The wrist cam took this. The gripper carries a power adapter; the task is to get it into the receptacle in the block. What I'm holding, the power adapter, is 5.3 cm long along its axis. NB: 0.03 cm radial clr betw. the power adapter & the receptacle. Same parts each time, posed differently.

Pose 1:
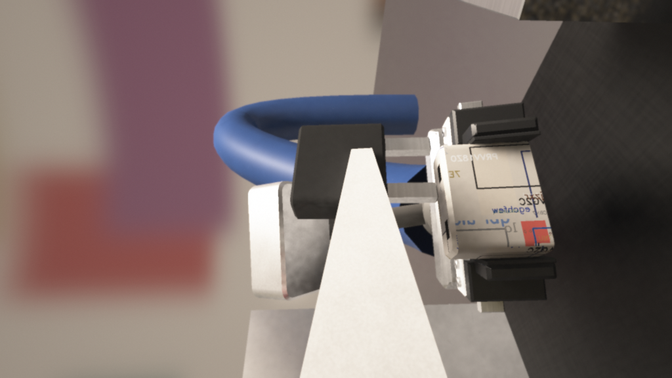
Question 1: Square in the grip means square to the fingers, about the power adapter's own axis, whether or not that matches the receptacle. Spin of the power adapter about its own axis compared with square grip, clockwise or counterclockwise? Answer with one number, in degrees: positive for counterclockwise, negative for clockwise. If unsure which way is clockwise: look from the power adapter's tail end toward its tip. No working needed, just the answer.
0
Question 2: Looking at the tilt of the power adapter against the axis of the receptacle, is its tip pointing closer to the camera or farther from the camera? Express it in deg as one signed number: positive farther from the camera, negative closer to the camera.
0
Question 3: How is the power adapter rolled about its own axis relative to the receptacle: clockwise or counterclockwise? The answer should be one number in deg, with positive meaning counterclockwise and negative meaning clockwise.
12

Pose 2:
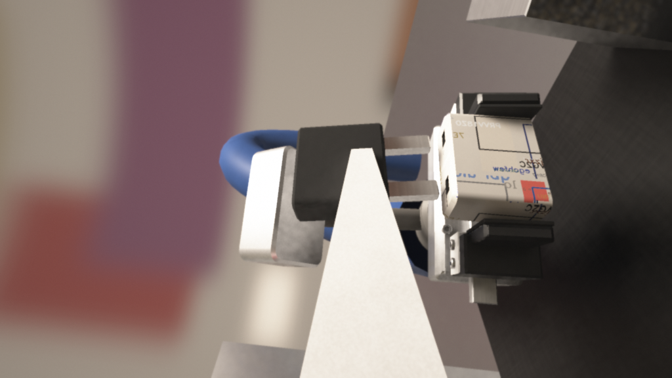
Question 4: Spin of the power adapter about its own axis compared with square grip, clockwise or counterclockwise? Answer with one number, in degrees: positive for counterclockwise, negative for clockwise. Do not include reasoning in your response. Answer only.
0
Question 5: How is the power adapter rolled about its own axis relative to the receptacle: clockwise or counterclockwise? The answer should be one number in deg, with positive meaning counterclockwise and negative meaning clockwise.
1
